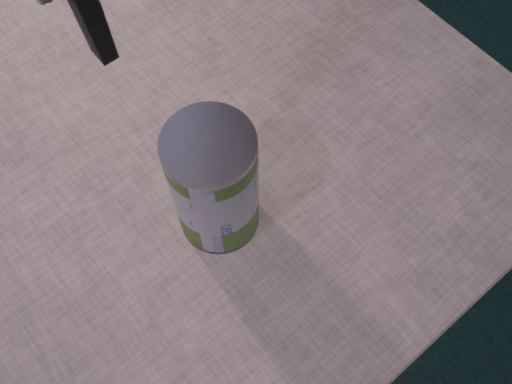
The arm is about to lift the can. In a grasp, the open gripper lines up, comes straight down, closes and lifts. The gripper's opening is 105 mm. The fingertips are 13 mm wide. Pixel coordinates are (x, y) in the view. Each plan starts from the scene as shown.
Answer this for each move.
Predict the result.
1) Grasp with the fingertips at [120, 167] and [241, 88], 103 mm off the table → It slips out as the fingers close.
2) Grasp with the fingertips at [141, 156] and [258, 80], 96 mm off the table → It slips out as the fingers close.
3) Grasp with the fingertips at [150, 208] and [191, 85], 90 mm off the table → A finger catches its edge, and pushes it aside.
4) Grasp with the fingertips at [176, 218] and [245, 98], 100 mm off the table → It's held firmly, and lifts cleanly.
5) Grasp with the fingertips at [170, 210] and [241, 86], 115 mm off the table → It's held firmly, and lifts cleanly.
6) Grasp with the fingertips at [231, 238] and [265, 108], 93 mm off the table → It slips out as the fingers close.
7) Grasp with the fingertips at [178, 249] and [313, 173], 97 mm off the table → The fingers miss it, and close on air.
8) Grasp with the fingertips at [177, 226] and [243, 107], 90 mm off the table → It's held firmly, and lifts cleanly.
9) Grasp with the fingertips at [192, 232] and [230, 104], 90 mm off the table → It's held firmly, and lifts cleanly.
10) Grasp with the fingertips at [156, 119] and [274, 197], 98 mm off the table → It's held firmly, and lifts cleanly.
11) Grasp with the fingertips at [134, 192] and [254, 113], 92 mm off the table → It's held firmly, and lifts cleanly.
